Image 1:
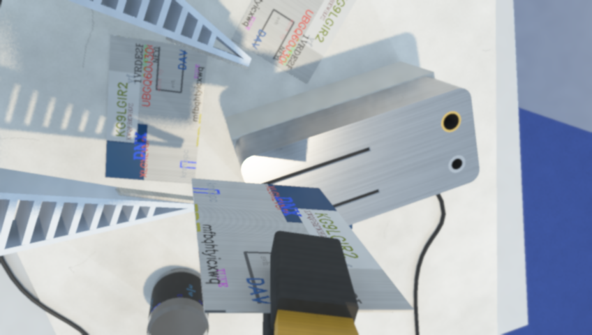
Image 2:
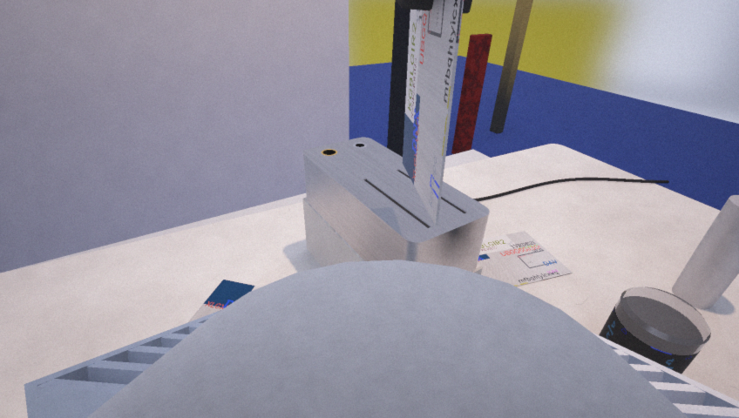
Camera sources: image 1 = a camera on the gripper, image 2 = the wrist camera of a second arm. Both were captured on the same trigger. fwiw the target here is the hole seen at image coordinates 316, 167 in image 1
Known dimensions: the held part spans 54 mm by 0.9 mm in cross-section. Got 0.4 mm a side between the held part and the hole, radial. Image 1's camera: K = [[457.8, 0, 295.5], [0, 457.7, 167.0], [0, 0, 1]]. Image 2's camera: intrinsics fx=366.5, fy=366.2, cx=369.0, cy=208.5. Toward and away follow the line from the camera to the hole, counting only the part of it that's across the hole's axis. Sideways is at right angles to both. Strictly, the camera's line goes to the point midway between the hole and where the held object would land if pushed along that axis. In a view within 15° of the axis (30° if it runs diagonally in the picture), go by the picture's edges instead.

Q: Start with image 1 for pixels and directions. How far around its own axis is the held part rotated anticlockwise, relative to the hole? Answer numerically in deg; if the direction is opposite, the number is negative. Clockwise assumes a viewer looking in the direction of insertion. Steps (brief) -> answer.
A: Across its leading end, its midline runs from [195, 179] to [315, 188]
Matched to the hole, that would run from [198, 205] to [315, 163]
So it's rolled about 26° clockwise
Final answer: -26
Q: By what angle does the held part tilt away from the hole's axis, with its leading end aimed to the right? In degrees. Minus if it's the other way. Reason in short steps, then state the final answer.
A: Leading end at [257, 184]
30 mm back along its center line: [271, 214]
If it were straight, that would be at [268, 215]
The difference has a component of 3.3 px to the right
At about 2.82 px/mm, that's 3.3 / 2.82 = 1.2 mm
Its back end leans asin(1.2 / 30) = 2° that way, so its leading end points to the left
Final answer: -2
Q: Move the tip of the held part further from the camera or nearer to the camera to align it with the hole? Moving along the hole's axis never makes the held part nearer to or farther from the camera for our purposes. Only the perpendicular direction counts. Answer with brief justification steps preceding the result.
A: Image 1: leading end at [257, 184], hole at [316, 167]
Image 2: leading end at [417, 189], hole at [394, 200]
Let g be the gap along the axis, d the offset away from image 1's camera, and s the offset to the right in image 1
s ≈ -26.7 mm
In image 1 it looks -8.6 mm out along the axis: 0.42 g + 0.9 d + 0.13 s = -8.6
In image 2 it looks 5.0 mm out along the axis: 0.86 g + 0.39 d + 0.34 s = 5.0
Solving: g = 24.0 mm, d = -16.9 mm
Final answer: Further
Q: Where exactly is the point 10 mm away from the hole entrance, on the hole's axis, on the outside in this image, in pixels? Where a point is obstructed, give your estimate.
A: [322, 174]
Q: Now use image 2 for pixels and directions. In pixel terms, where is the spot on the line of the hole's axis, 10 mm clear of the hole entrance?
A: [395, 183]
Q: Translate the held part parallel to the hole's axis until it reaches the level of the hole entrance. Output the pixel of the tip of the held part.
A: [412, 237]
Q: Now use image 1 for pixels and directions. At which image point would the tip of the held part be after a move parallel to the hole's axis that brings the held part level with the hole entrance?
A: [251, 164]
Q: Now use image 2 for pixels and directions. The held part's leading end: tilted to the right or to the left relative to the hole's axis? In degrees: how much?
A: 2° right
